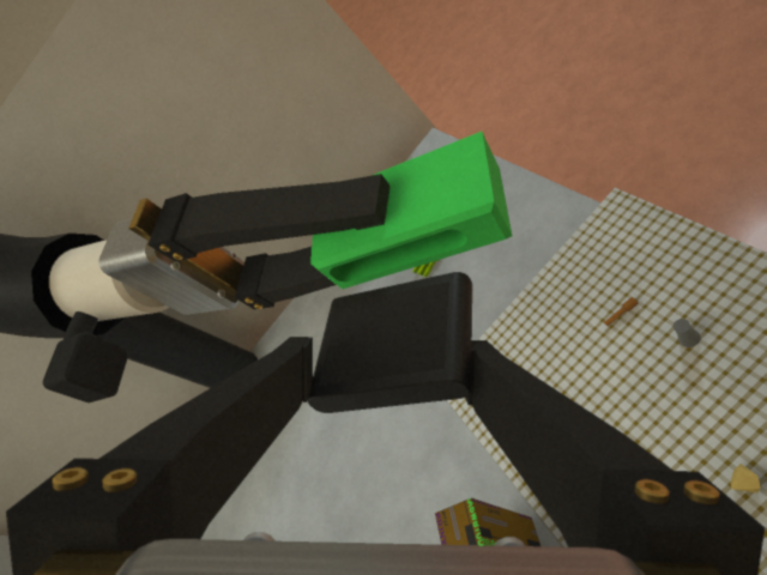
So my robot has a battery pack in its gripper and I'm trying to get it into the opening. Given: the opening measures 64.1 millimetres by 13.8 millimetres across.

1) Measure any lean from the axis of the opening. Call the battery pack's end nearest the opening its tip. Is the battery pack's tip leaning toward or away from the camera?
It's leaning away from the camera.
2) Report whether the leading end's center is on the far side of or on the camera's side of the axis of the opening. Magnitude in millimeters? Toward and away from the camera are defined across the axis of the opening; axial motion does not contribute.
Far side, 2.6 mm
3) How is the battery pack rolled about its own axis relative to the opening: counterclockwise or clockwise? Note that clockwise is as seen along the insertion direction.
Clockwise
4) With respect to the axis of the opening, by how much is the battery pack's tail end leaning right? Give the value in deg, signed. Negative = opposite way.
-8
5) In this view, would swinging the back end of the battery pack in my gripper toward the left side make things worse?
Yes
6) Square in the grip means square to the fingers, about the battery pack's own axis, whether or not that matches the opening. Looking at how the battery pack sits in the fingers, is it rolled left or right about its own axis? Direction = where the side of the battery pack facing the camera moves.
Left
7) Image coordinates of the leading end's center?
(398, 294)
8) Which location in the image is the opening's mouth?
(395, 257)
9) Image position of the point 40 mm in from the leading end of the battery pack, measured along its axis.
(387, 376)
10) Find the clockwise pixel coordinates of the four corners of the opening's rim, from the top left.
(324, 270), (458, 226), (470, 244), (341, 284)
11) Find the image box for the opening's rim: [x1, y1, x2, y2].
[324, 226, 470, 284]
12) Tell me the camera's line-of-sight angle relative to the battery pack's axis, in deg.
51°
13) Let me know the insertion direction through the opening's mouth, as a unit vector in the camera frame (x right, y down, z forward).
[-0.02, -0.86, 0.51]
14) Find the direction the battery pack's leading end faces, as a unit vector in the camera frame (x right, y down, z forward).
[0.12, -0.76, 0.64]
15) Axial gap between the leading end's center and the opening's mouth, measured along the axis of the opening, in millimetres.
16.9 mm
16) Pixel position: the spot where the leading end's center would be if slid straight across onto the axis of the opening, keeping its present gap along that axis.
(396, 291)
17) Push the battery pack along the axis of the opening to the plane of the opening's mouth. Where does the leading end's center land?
(397, 260)
